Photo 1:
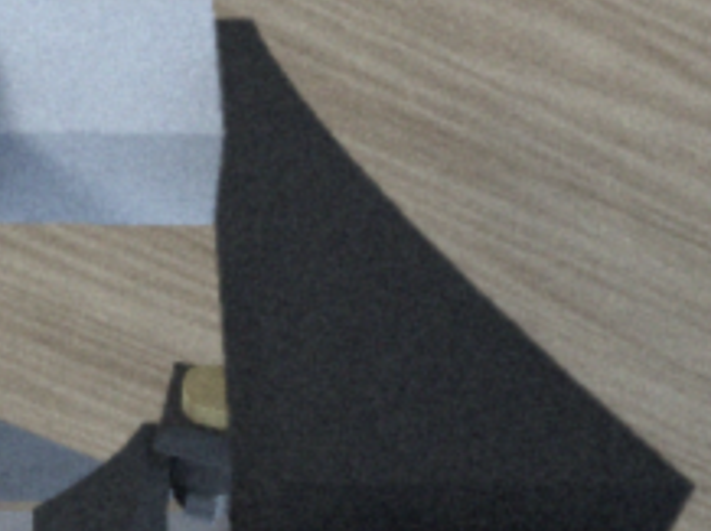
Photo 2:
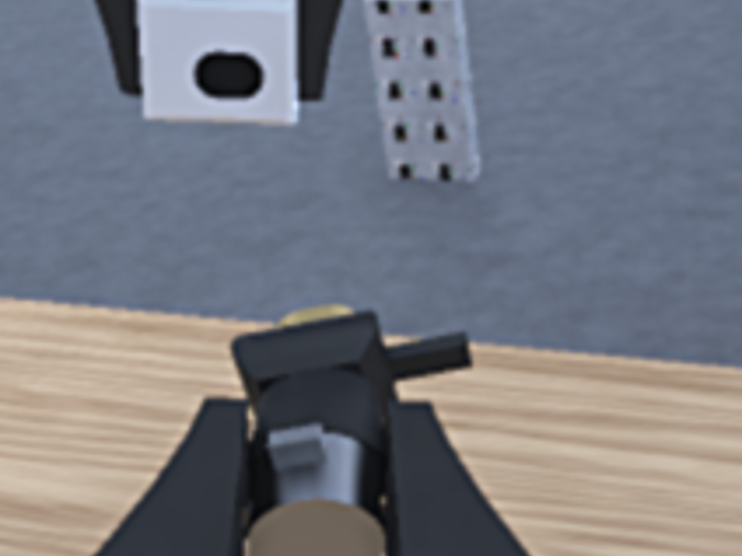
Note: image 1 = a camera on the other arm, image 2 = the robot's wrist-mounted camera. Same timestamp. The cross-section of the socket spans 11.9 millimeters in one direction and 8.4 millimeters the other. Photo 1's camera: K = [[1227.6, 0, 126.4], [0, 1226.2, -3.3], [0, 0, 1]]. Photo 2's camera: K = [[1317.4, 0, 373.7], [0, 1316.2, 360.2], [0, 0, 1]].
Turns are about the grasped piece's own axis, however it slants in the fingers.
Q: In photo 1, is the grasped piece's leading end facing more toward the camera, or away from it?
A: toward
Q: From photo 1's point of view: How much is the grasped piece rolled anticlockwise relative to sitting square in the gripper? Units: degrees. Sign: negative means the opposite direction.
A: -14.4
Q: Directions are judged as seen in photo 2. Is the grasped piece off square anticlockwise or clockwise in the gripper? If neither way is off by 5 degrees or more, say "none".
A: anticlockwise
